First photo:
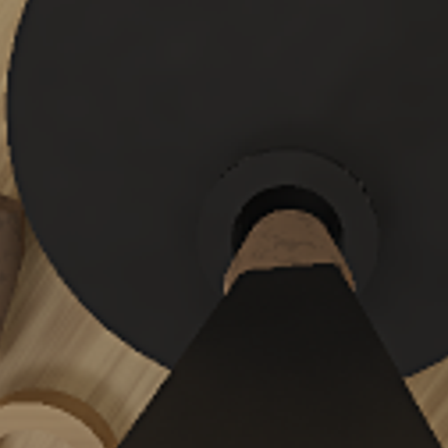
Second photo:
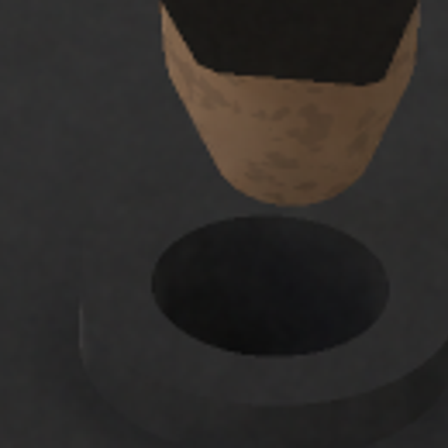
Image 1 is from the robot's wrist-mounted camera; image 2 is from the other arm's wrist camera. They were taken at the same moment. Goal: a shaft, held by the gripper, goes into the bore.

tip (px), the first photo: (289, 245)
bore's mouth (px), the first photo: (287, 240)
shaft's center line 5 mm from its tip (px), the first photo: (289, 263)
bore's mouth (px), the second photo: (270, 283)
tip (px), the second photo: (291, 138)
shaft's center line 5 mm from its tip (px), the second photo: (291, 99)
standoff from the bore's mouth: 13.0 mm
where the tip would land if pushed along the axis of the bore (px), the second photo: (287, 267)
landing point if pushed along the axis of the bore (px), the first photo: (292, 226)

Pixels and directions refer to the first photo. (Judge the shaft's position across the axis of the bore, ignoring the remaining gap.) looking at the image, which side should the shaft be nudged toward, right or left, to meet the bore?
left

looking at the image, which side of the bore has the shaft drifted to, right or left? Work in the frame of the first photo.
right

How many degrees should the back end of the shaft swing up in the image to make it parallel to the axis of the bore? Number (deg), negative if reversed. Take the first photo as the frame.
20

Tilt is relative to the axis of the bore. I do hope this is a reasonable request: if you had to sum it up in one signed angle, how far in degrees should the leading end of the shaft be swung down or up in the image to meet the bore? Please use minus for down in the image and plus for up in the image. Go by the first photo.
-20°

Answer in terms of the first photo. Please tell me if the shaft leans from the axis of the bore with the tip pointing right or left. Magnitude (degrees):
left, 2°

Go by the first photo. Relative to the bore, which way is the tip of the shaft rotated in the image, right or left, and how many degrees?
Left, 2 degrees

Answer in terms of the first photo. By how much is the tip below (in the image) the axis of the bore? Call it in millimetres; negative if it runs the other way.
-2.5

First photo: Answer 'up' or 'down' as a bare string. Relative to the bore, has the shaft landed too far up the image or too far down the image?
up
